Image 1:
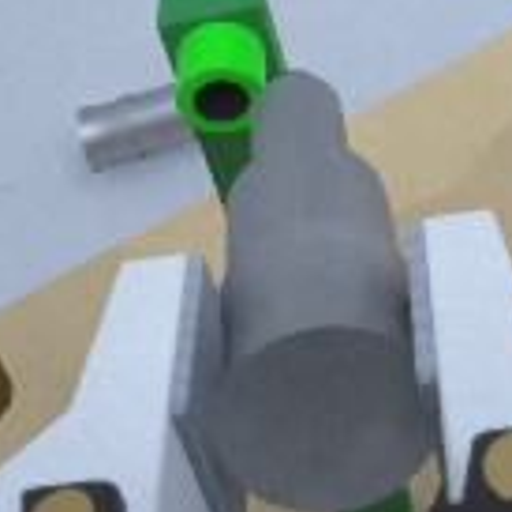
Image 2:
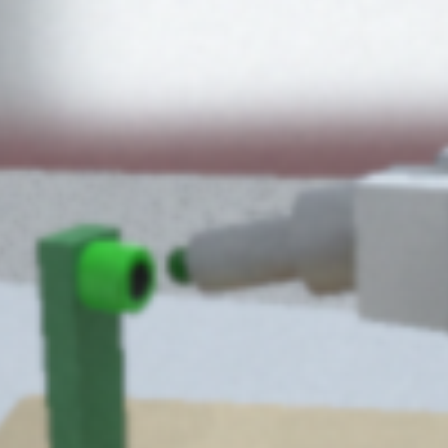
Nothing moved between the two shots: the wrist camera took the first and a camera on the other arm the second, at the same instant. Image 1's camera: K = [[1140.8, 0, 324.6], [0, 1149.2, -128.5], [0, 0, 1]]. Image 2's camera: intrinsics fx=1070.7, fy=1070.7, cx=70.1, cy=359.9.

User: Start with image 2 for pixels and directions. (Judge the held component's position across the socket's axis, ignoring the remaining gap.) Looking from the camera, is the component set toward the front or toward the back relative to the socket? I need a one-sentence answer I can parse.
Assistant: It is set toward the back.
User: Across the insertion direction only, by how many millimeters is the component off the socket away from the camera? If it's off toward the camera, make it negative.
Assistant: +8.6 mm
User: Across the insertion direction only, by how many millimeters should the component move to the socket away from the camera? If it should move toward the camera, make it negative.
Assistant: -8.6 mm
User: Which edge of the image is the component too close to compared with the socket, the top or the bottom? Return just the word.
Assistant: top
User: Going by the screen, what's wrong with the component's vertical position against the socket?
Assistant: It's high
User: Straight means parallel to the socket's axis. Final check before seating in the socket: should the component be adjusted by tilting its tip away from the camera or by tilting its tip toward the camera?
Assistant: It should be adjusted by tilting its tip 2° toward the camera.
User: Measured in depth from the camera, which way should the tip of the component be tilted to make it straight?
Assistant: Toward the camera
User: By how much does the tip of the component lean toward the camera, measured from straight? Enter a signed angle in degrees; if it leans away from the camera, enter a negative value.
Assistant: -2°
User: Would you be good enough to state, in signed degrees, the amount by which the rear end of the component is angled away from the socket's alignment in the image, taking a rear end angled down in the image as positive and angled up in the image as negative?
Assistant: -15°
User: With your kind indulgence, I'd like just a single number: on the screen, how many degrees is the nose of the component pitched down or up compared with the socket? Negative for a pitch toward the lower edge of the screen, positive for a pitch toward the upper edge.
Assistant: -15°
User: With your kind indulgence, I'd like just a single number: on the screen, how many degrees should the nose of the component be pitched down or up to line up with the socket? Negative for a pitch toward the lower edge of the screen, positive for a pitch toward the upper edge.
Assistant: +15°
